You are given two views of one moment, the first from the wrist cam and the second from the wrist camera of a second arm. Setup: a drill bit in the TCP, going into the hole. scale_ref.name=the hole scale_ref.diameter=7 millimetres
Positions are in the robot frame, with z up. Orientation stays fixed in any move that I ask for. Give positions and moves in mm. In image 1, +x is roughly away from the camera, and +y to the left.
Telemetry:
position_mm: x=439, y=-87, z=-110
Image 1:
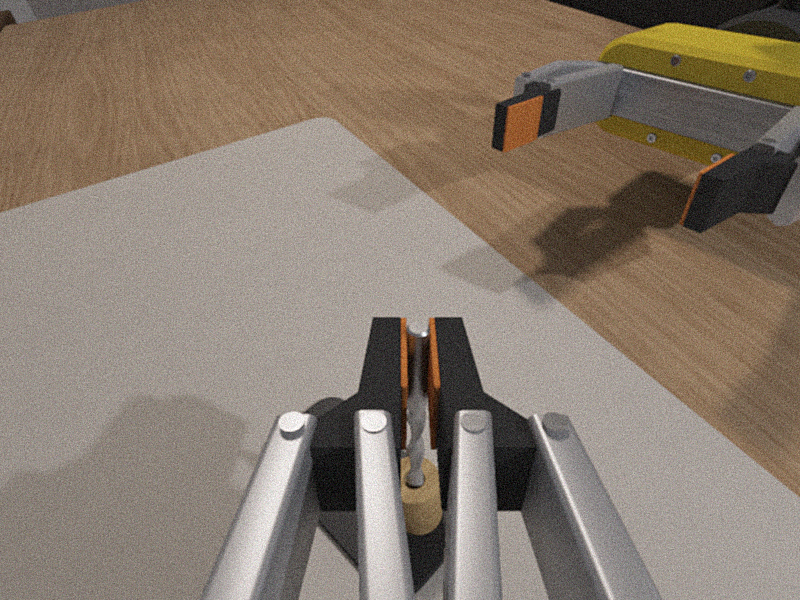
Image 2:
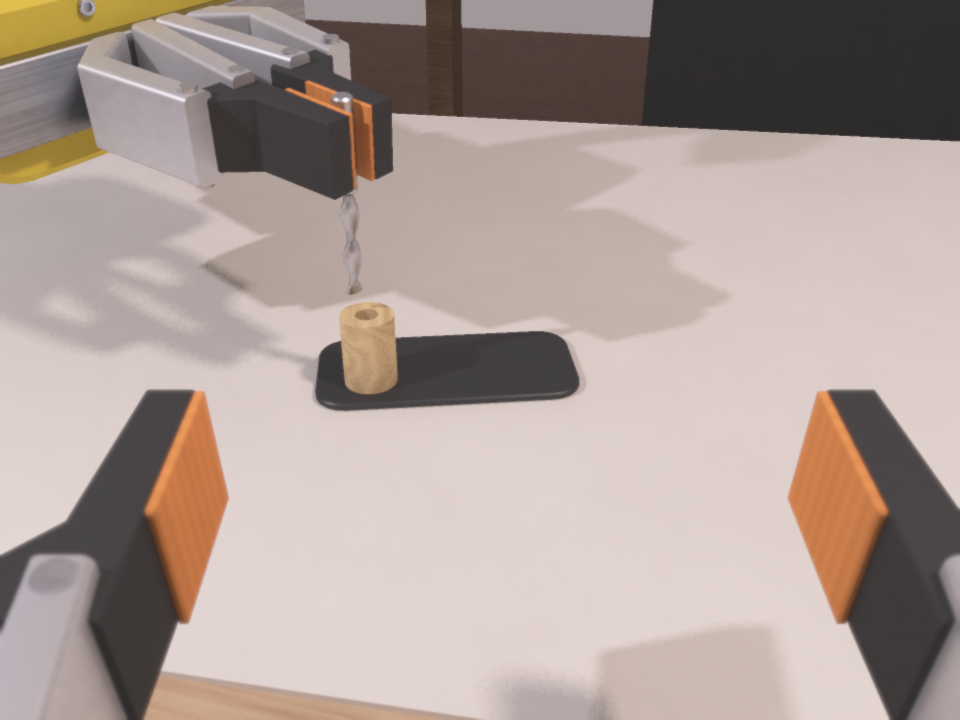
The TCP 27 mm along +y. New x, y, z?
x=439, y=-60, z=-110
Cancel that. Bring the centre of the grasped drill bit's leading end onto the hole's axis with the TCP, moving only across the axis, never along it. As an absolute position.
x=443, y=-87, z=-110
